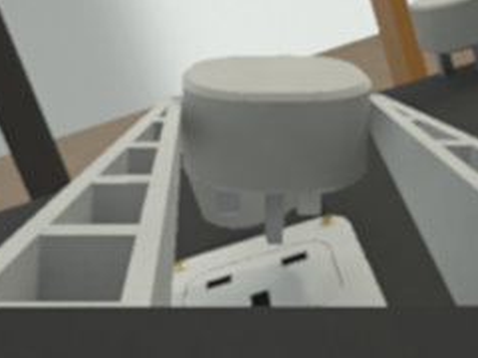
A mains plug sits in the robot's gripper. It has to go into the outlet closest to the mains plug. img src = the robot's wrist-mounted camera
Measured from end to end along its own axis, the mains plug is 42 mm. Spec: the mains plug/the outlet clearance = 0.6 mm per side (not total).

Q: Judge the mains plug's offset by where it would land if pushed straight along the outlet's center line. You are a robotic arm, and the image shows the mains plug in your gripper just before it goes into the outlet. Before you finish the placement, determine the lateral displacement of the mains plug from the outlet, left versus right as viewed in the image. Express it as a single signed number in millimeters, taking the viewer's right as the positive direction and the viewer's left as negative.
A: +8 mm

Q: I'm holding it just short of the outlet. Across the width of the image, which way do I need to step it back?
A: To the left.

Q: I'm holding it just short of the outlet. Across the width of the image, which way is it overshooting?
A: To the right.

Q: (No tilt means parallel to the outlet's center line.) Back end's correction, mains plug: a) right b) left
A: b

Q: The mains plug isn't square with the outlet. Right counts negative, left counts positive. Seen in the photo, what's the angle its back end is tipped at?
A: -19°

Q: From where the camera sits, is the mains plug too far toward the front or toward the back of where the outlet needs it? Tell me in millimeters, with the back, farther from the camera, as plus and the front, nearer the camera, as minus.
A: +3 mm

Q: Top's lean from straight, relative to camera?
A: 4° toward the camera.

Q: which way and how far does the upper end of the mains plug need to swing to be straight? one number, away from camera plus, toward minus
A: +4°

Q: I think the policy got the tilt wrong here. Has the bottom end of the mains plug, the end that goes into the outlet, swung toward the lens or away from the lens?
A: away
